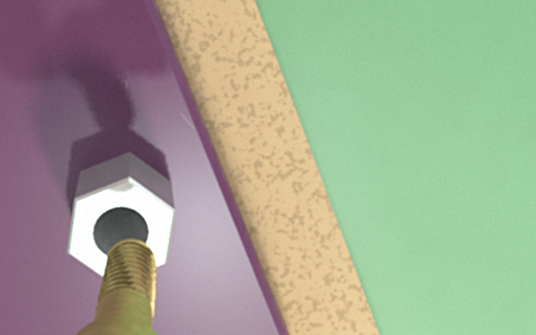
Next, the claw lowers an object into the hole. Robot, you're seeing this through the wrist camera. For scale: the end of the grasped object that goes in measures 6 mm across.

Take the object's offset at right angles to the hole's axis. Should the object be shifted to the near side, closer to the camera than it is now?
No
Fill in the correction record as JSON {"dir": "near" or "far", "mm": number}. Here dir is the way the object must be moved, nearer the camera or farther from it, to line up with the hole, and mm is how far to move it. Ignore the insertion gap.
{"dir": "far", "mm": 2}
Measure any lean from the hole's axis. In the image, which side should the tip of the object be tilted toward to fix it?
Left
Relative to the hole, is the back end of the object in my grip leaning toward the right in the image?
No
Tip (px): (131, 261)
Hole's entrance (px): (121, 232)
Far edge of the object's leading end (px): (130, 284)
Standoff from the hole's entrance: 11 mm
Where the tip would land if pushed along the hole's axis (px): (132, 215)
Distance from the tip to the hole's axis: 3 mm
